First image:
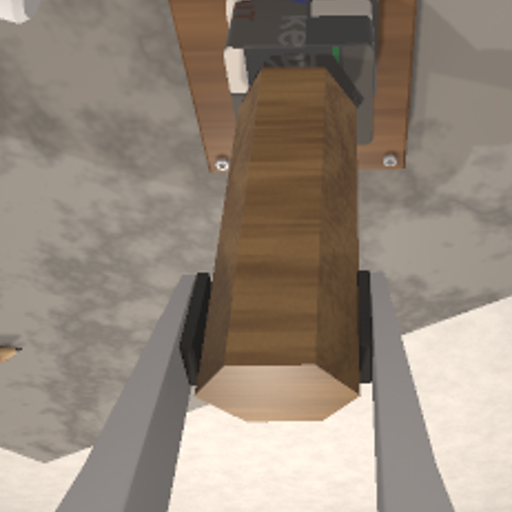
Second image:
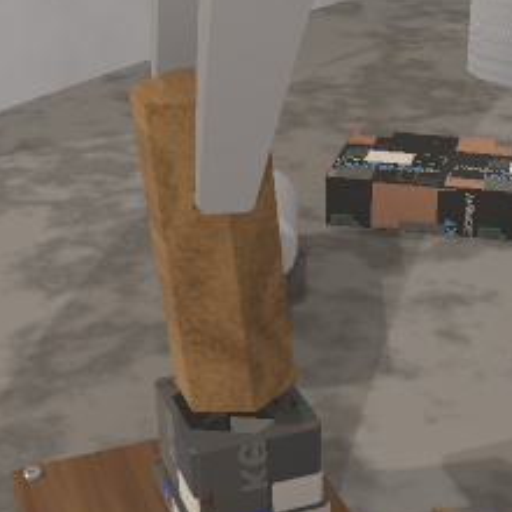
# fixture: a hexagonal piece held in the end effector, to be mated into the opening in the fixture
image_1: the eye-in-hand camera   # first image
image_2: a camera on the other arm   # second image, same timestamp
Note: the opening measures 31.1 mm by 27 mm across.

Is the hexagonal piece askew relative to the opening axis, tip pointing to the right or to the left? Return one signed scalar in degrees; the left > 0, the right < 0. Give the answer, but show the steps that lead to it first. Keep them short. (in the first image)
Tip at (297, 108)
50 mm back along its center line: (285, 281)
If it were straight, that would be at (287, 269)
The difference has a component of 1.5 px to the left
At about 5.11 px/mm, that's 1.5 / 5.11 = 0.3 mm
Its rear end leans asin(0.3 / 50) = 0° that way
Answer: 0
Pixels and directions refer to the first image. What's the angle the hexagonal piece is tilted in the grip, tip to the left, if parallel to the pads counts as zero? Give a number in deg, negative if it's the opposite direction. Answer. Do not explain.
-1
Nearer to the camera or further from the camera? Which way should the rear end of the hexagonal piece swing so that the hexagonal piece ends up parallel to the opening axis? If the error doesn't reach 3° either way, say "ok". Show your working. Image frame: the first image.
Tip at (297, 108)
50 mm back along its center line: (285, 281)
If it were straight, that would be at (287, 269)
The difference has a component of 12.8 px further from the camera
At about 3.07 px/mm, that's 12.8 / 3.07 = 4.2 mm
Its rear end leans asin(4.2 / 50) = 5° that way, so its tip points nearer to the camera
Answer: Nearer
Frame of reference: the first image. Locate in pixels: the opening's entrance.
(302, 100)
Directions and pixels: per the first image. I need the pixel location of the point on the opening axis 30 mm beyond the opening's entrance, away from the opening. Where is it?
(298, 183)
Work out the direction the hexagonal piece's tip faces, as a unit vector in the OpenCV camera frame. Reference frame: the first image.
[0.00, -0.79, 0.62]
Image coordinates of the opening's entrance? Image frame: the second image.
(234, 400)
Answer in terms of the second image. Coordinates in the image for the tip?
(235, 382)
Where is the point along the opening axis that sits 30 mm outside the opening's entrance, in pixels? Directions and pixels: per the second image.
(229, 286)
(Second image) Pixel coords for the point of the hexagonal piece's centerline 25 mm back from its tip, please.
(222, 288)
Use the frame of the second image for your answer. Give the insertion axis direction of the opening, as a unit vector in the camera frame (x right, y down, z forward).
[-0.04, 0.81, 0.59]
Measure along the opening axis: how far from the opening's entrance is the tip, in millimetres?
4.1 mm
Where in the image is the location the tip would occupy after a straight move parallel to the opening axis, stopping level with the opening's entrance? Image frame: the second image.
(236, 397)
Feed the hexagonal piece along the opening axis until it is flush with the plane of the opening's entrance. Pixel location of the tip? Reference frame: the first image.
(298, 98)
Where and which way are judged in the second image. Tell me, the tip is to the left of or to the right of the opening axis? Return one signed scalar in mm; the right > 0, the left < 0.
0.4
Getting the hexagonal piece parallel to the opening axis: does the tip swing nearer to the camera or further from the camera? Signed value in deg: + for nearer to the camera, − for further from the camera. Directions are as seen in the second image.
0
